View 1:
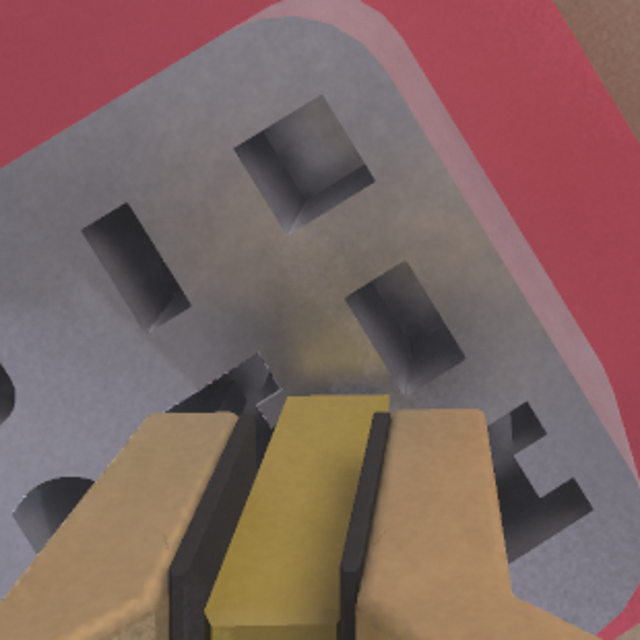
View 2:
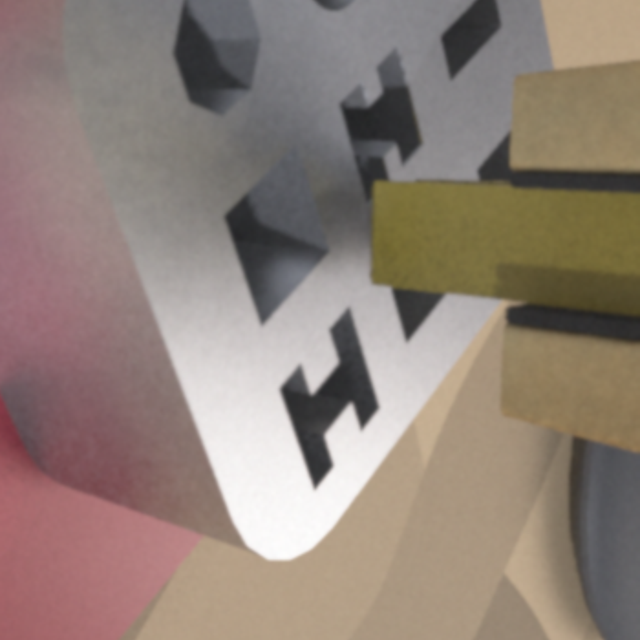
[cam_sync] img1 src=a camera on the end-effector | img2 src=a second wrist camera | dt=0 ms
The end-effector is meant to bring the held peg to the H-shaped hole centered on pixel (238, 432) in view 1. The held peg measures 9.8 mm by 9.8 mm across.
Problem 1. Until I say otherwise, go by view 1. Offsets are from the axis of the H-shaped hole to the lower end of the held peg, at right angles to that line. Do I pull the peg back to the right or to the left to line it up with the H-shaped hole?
left
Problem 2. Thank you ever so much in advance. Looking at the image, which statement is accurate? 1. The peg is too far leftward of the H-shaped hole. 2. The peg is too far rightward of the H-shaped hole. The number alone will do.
2
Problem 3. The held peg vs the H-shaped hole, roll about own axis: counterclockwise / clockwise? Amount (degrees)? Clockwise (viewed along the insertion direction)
31° clockwise
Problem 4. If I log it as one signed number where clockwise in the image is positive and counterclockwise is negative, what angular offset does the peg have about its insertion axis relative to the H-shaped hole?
31°
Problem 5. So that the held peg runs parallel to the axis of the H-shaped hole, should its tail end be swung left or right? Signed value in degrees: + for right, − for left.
1
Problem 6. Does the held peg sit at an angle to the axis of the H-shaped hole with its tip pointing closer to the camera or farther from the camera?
Closer
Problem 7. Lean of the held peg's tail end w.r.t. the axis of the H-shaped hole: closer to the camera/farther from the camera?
Farther
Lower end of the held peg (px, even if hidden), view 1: x=339, y=442
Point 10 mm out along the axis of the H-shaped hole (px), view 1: x=216, y=485
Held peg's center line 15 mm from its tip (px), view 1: x=315, y=532
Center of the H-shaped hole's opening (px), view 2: x=383, y=124
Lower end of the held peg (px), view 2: x=395, y=230
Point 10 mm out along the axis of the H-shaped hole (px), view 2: x=485, y=127
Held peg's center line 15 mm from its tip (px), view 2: x=556, y=242
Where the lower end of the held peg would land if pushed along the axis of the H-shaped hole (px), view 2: x=376, y=228
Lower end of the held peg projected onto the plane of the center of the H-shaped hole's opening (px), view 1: x=342, y=432
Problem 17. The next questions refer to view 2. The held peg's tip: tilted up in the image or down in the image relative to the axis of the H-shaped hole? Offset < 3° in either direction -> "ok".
ok
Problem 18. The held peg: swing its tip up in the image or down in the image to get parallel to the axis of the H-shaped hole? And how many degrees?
1° up
